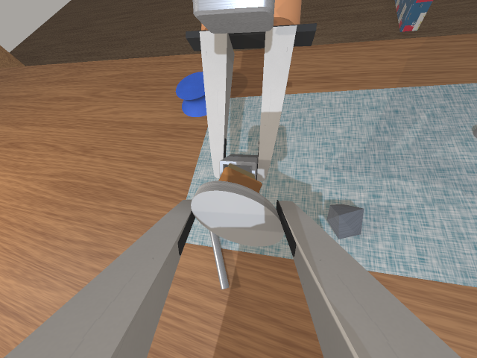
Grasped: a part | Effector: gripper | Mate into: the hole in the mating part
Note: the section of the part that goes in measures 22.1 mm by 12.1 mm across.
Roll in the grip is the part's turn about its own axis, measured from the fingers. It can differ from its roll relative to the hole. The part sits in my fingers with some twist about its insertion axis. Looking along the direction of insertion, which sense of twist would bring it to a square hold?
Counterclockwise
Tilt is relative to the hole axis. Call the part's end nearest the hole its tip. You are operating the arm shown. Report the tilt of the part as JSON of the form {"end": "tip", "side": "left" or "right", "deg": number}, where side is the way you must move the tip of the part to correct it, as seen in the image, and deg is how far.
{"end": "tip", "side": "right", "deg": 10}
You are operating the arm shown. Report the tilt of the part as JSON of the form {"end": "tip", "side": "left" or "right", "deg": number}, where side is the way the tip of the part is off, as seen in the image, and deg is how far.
{"end": "tip", "side": "left", "deg": 10}
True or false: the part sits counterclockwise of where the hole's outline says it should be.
False.
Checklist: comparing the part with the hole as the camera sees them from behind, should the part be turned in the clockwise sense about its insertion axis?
No
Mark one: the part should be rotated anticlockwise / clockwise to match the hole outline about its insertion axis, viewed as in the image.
anticlockwise
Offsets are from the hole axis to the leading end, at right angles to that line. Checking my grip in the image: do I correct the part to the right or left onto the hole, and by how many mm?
Left, 1.8 mm
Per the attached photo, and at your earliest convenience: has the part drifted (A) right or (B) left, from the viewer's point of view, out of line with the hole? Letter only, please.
A
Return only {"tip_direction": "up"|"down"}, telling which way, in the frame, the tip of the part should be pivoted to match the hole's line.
{"tip_direction": "down"}
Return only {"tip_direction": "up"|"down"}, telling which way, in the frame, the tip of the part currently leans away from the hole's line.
{"tip_direction": "up"}
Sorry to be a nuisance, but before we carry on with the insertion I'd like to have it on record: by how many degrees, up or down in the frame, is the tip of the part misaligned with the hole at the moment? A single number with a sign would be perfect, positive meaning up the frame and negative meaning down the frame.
+6°
